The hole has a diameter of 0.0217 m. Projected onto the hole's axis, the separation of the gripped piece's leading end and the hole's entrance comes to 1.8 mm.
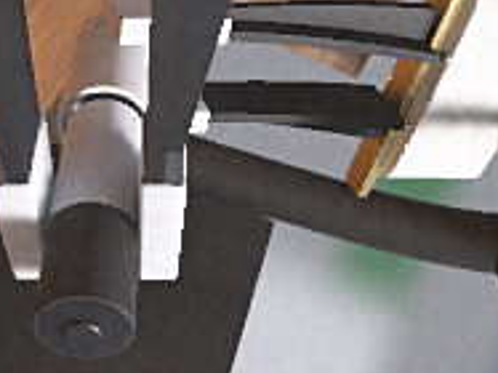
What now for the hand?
It's lined up and straight, so slide it straight in.
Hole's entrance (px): (105, 126)
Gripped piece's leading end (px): (104, 129)
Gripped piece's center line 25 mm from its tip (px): (98, 186)
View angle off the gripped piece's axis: 35°
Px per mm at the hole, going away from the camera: 2.9
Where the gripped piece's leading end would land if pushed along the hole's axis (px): (105, 126)
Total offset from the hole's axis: 0 mm
